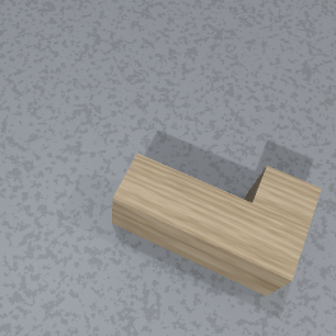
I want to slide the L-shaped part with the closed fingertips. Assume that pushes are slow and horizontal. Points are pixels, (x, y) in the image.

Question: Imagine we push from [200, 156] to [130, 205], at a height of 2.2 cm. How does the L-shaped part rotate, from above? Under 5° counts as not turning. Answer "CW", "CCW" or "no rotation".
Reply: CCW

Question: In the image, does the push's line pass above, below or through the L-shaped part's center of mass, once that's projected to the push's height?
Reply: Above it

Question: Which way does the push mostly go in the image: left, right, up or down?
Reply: left
